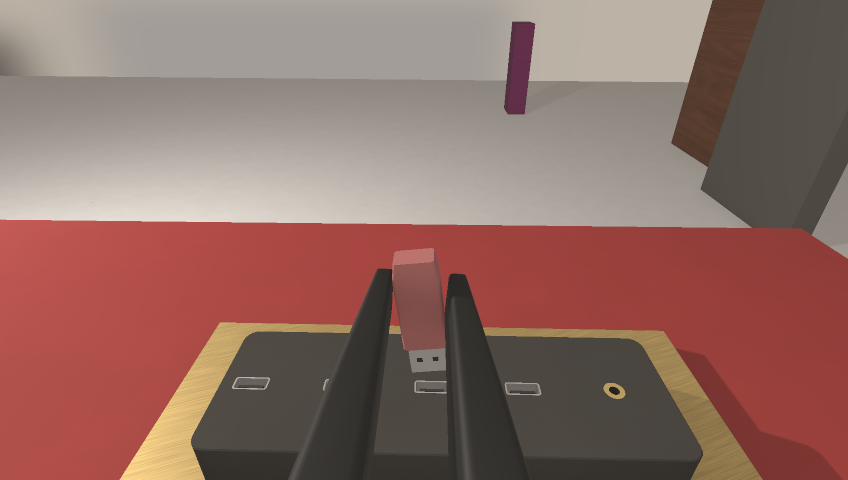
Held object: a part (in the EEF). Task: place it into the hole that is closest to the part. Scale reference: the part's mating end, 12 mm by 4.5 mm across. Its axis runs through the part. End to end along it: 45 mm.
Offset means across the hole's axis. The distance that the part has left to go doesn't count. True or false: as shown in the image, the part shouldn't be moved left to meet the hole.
True
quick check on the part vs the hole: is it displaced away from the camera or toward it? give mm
toward the camera, 12 mm
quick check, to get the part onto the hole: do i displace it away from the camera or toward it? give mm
away from the camera, 12 mm
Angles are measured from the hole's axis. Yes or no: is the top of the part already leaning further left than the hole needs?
yes
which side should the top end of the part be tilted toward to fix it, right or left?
right
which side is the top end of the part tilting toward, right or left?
left
